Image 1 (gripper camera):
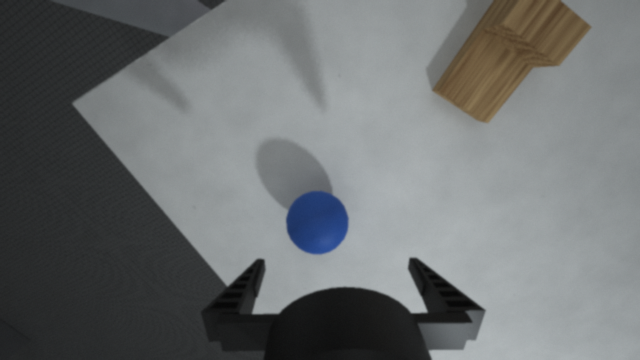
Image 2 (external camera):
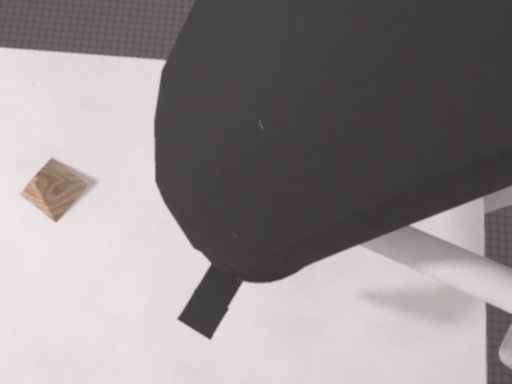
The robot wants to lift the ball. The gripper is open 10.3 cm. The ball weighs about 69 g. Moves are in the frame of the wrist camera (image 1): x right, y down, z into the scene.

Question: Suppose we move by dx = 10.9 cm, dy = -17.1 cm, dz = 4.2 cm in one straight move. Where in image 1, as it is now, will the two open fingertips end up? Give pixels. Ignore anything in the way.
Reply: (398, 57) and (513, 55)

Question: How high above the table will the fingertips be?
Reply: -1.0 cm

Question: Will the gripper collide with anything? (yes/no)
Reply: yes

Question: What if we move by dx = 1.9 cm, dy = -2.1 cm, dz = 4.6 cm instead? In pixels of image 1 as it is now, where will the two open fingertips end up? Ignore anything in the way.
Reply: (297, 223) and (410, 222)

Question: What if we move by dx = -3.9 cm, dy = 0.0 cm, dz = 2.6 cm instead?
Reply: (225, 253) and (349, 252)
